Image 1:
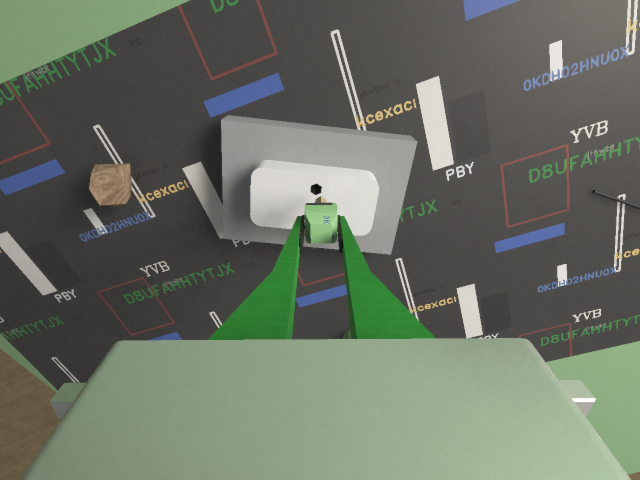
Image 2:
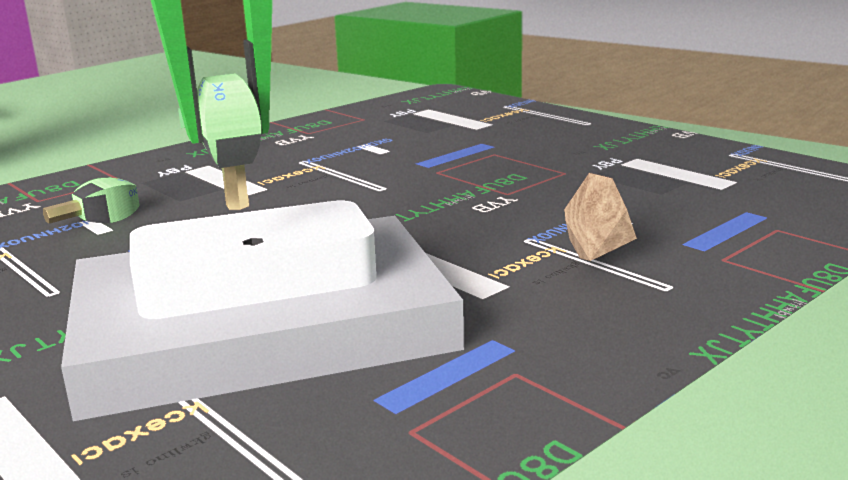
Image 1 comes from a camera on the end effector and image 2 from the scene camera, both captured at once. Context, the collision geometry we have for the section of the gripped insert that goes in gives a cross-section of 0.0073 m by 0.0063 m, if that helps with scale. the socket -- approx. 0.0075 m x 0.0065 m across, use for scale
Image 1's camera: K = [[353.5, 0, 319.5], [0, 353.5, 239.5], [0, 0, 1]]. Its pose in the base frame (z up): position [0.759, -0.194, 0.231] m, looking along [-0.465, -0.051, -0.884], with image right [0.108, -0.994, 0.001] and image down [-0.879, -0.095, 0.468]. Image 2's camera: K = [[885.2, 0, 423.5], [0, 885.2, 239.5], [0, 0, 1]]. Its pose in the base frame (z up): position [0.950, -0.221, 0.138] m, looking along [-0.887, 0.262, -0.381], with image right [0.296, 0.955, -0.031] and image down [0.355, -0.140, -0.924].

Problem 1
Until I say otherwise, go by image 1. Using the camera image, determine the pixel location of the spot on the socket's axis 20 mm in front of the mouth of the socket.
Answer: (315, 202)

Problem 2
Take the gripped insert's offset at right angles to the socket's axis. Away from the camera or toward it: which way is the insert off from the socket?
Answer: away

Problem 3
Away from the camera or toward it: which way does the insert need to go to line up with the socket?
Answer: toward

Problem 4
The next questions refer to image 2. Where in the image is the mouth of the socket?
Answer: (252, 241)

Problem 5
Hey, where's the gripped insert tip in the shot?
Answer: (237, 206)

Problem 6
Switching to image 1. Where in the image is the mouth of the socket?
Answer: (316, 189)

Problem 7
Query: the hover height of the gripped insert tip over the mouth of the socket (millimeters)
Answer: 11 mm

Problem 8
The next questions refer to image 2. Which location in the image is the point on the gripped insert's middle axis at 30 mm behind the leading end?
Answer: (226, 111)

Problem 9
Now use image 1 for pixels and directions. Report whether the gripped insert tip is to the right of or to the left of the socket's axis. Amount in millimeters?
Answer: right, 3 mm

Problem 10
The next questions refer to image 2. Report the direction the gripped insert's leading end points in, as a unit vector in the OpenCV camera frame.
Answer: [0.03, 0.92, 0.38]

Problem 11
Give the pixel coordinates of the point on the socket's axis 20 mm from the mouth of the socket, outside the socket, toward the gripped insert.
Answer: (246, 180)

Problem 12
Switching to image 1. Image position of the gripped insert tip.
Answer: (320, 201)

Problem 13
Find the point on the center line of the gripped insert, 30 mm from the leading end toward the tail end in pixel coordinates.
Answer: (321, 224)

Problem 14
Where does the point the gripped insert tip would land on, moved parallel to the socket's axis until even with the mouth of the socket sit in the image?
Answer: (320, 194)

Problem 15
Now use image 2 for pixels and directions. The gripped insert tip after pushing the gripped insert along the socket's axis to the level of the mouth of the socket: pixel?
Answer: (241, 239)
